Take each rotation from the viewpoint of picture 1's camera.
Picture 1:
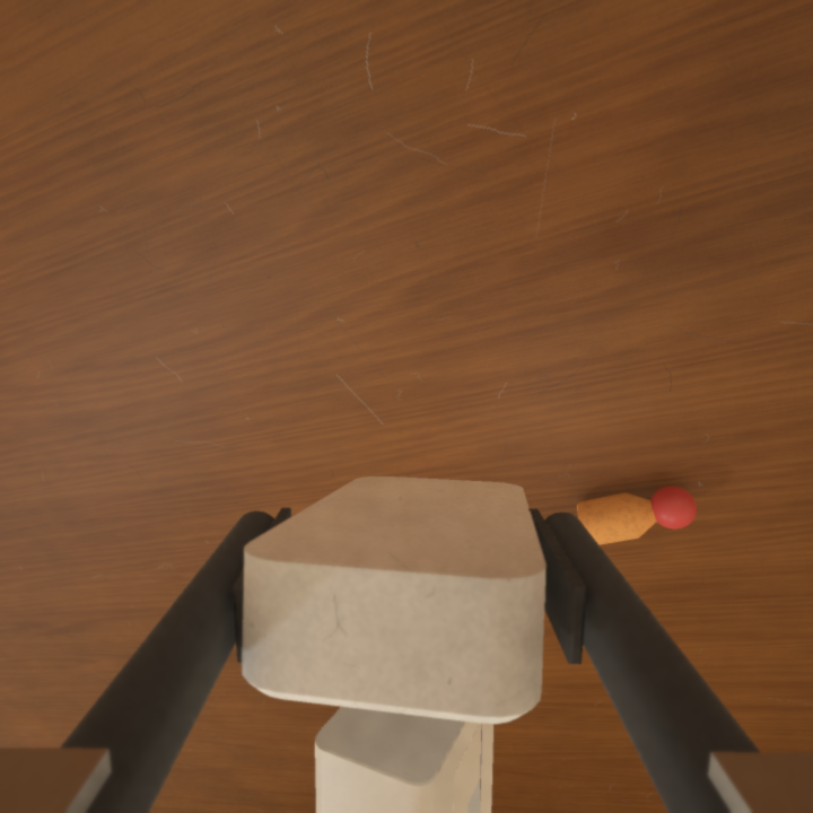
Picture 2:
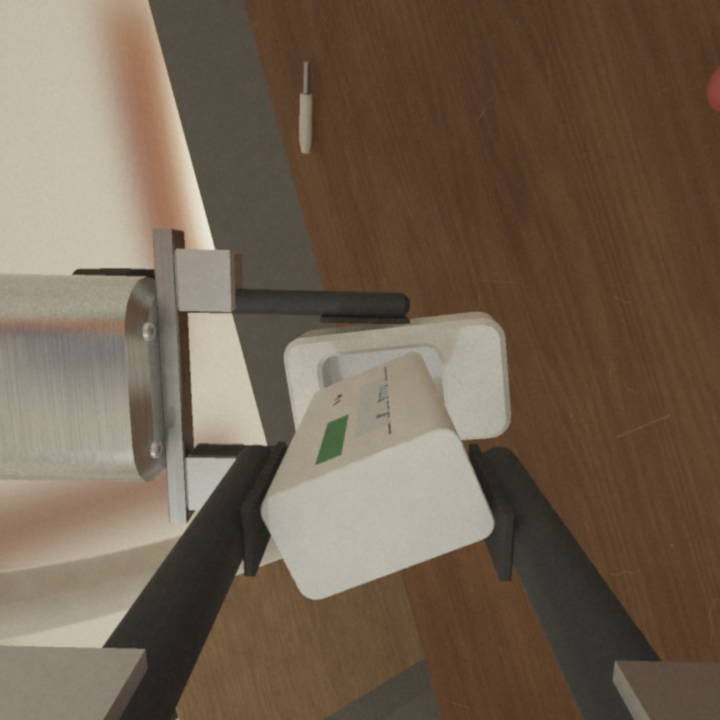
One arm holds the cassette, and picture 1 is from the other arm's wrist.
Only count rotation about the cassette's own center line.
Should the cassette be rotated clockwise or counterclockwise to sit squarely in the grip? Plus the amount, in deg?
counterclockwise, 24°
